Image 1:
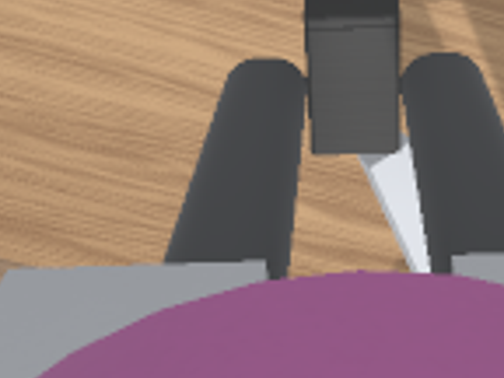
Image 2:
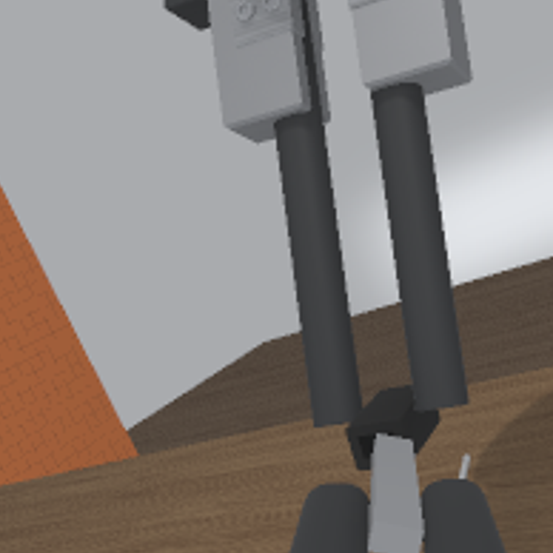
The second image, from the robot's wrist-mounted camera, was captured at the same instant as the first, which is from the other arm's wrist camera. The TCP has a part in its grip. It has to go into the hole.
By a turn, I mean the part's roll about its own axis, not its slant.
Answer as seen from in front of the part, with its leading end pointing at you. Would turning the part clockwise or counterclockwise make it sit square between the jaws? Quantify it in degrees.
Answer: 13.3° clockwise
